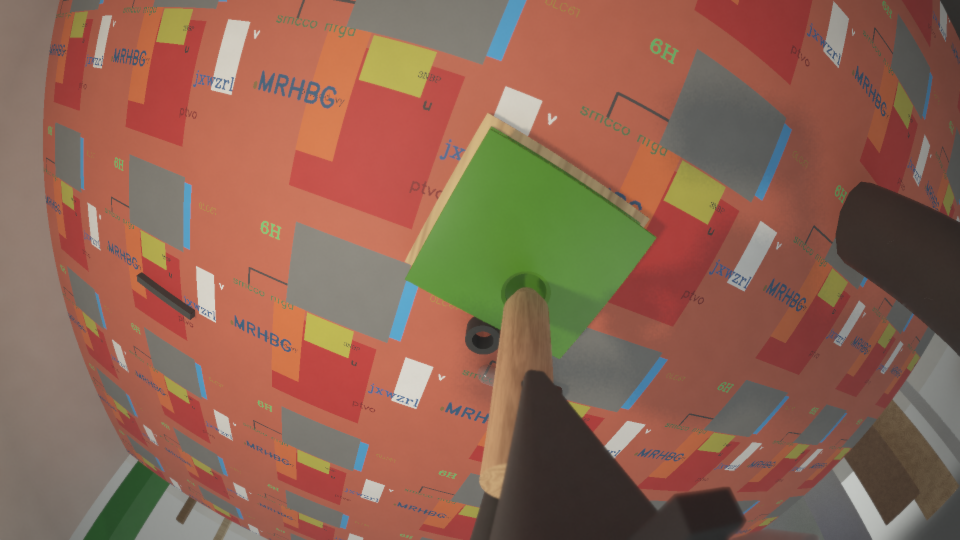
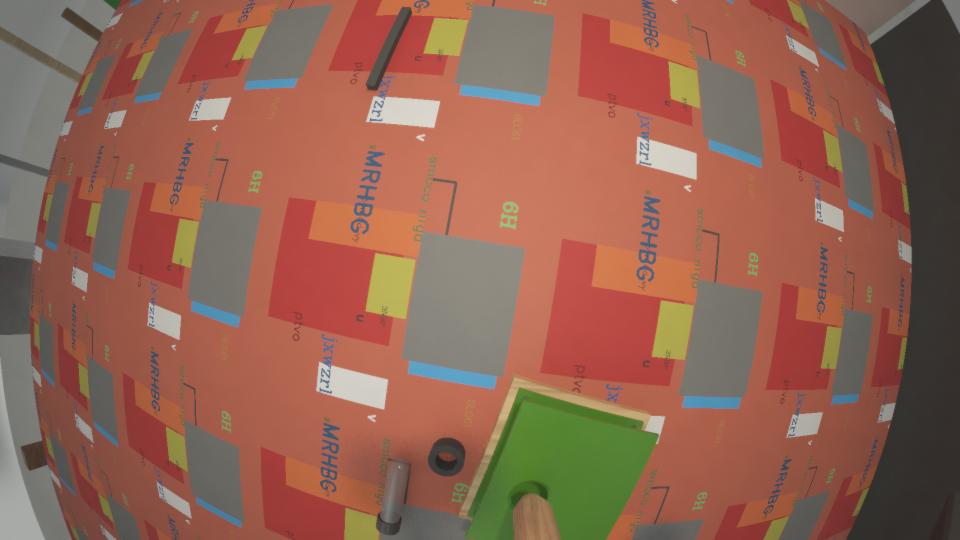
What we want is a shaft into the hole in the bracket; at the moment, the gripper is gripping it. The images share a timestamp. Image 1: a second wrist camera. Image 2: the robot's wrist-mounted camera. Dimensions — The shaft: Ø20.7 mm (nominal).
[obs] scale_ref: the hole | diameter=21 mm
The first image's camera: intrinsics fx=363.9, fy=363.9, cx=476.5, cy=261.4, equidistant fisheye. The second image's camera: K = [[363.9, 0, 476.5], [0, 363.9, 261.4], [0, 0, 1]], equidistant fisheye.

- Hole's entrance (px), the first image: (525,294)
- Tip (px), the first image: (526,298)
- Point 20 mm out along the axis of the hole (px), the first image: (528,315)
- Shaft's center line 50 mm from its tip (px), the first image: (524,364)
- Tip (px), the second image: (530,502)
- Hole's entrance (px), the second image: (529,498)
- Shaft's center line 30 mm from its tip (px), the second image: (535,530)
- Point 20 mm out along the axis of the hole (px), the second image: (533,518)
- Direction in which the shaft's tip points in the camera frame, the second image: [0.05, 0.14, 0.99]
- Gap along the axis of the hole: 4.2 mm
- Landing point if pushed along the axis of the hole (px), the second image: (529,498)
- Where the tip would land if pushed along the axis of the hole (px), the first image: (525,294)

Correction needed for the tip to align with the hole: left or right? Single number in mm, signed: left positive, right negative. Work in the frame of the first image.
-0.1

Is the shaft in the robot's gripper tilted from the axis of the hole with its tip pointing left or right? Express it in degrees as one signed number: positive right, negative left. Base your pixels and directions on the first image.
4.0

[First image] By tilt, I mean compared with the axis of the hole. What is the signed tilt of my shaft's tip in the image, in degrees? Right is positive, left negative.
4.0°

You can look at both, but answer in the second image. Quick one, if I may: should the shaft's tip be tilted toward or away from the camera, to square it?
Toward

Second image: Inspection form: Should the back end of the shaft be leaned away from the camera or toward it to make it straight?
The back end should be leaned 4.0° away from the camera.

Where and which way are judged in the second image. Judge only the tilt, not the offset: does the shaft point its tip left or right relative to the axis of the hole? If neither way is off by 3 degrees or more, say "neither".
neither
